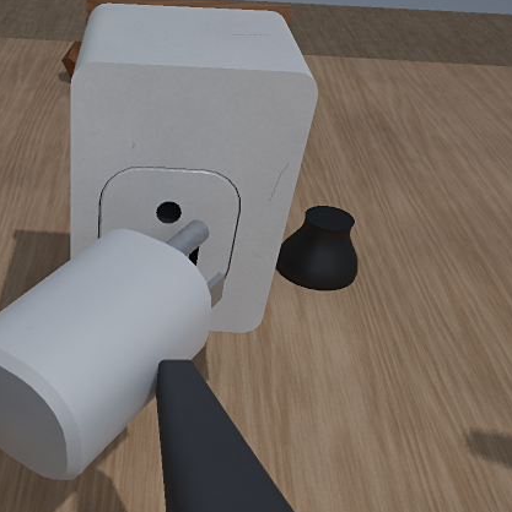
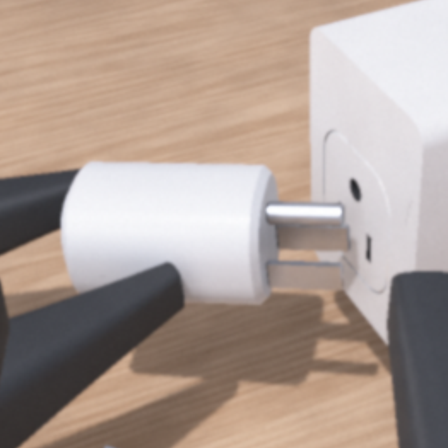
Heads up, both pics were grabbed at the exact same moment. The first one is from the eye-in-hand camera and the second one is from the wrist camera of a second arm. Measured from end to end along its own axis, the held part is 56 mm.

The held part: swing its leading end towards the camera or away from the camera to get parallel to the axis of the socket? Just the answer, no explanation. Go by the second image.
away

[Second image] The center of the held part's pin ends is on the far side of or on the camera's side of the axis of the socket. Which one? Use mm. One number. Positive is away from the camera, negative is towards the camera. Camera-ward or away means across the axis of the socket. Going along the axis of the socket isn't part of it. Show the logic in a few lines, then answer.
The second image: leading end at (345, 237), socket at (354, 212)
The first image: leading end at (197, 253), socket at (166, 237)
Let g be the gap along the axis, d the offset away from the second image's camera, and s the offset downward in the second image
s ≈ 4.3 mm
In the second image it looks 3.4 mm out along the axis: 0.92 g + 0.38 d = 3.4
In the first image it looks 6.4 mm across the axis (right is positive): -0.81 d + 0.58 s = 6.4
Solving: g = 5.7 mm, d = -4.8 mm
=> -4.8

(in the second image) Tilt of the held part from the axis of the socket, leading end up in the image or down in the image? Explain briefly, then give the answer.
Leading end at (345, 237)
50 mm back along its center line: (110, 230)
If it were straight, that would be at (114, 311)
The difference has a component of 80.8 px up in the image
At about 4.95 px/mm, that's 80.8 / 4.95 = 16.3 mm
Its tail end leans asin(16.3 / 50) = 19° that way, so its leading end points down in the image
=> down
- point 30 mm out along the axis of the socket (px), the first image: (167, 324)
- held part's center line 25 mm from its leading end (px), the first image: (125, 316)
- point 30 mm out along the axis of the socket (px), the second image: (223, 253)
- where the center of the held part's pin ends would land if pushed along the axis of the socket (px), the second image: (369, 229)
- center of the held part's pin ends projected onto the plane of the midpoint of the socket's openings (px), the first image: (196, 238)

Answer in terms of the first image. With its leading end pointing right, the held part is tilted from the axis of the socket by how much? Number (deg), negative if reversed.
34

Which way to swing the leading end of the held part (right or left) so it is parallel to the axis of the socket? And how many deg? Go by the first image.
34° left
